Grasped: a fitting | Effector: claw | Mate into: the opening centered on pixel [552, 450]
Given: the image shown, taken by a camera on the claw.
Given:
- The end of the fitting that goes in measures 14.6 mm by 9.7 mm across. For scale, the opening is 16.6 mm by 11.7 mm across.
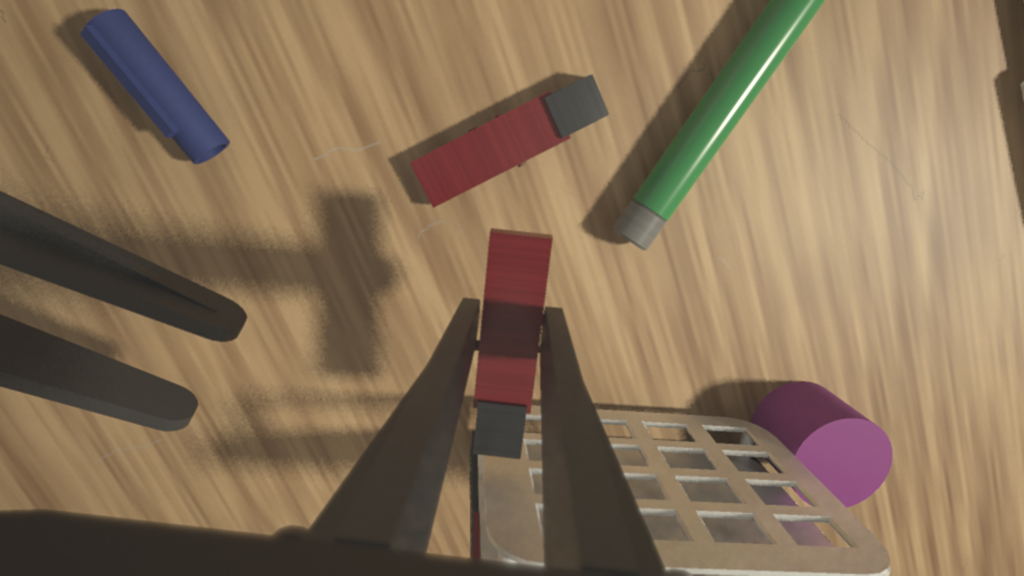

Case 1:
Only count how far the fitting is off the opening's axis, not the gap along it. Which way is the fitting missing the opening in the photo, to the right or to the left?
It's missing it to the left.
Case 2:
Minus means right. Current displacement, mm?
17.6 mm
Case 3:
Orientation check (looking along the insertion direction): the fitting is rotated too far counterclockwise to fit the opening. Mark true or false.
False
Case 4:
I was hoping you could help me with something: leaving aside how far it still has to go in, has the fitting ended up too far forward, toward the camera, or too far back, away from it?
forward
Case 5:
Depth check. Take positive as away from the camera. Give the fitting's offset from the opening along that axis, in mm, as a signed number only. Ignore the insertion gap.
-15.7
